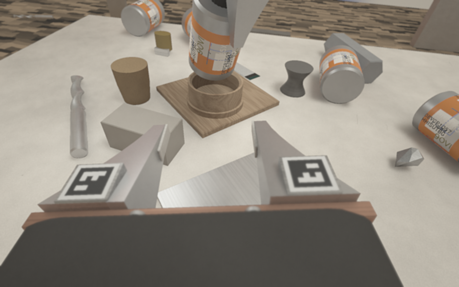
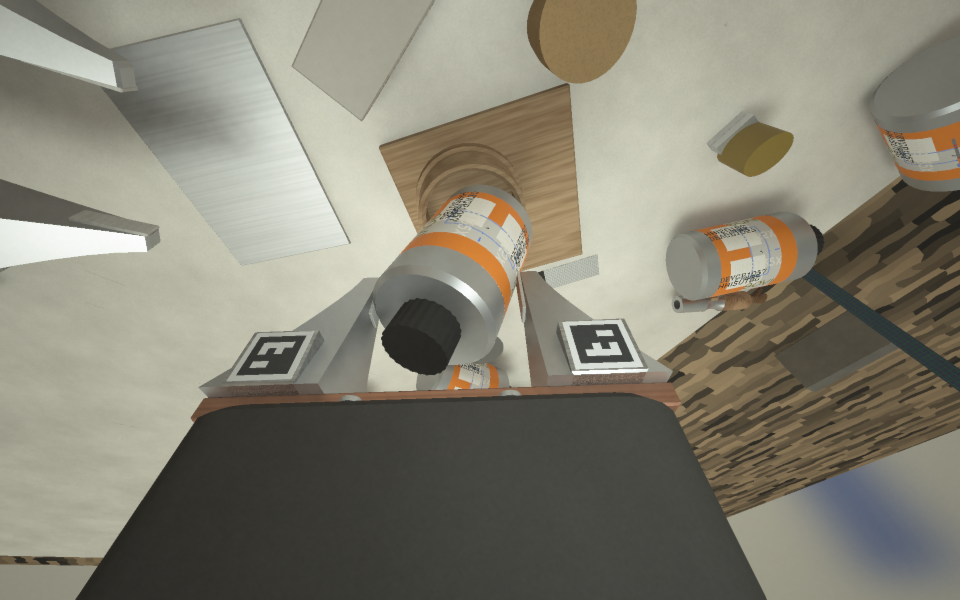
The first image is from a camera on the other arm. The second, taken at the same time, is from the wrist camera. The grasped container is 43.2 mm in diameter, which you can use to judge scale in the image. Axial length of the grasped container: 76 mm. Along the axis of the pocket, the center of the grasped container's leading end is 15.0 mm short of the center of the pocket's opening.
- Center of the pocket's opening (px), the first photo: (215,80)
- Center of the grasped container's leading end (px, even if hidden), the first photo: (211,63)
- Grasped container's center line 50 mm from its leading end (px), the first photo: (221,16)
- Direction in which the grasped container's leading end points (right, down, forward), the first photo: [-0.20, 0.41, 0.89]
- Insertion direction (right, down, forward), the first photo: [-0.06, 0.73, 0.69]
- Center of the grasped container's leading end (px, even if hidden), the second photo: (486,229)
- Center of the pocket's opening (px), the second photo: (472,219)
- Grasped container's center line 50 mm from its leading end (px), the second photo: (446,296)
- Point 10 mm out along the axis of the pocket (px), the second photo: (474,229)
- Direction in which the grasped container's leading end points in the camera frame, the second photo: [0.30, -0.63, 0.71]
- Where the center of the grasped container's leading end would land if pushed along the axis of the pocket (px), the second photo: (482,214)
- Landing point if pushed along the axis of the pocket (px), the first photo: (211,77)
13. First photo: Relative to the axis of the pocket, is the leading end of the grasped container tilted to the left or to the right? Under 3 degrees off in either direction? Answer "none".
Left
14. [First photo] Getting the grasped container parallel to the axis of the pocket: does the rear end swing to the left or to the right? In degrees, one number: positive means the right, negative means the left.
-7.8
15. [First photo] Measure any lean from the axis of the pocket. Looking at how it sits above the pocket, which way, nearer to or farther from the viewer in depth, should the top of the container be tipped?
Away from the viewer
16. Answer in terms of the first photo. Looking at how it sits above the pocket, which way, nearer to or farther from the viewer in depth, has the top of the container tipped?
Toward the viewer
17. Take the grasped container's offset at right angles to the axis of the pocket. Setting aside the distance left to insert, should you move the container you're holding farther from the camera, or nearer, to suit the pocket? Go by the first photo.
Nearer
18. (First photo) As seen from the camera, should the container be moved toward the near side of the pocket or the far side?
near
